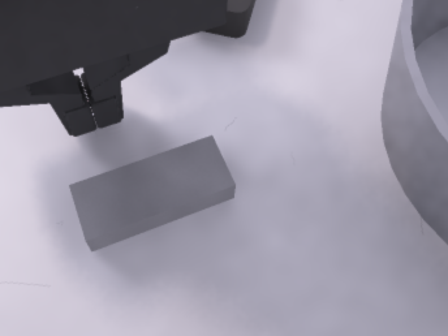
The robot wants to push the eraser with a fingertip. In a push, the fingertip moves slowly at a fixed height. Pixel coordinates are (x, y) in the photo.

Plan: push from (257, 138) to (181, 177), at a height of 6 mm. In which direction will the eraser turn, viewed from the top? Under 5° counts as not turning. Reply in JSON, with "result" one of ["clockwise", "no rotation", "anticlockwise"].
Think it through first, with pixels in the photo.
In the photo, it goes mostly left.
The center of mass is at (153, 191).
The push's line passes through the center of mass.
Pushing left, through the center of mass, slides it with almost no turn.
Answer: {"result": "no rotation"}
